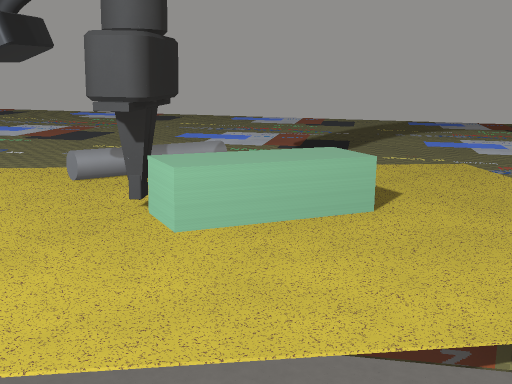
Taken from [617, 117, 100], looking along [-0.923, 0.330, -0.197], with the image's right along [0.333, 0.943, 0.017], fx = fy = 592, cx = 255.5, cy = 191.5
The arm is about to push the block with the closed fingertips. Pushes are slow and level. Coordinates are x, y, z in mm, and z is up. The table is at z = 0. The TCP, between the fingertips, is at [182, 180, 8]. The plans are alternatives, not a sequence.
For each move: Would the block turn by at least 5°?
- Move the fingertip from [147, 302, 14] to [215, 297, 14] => Yes
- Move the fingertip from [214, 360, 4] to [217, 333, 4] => No
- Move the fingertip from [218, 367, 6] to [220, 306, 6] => No
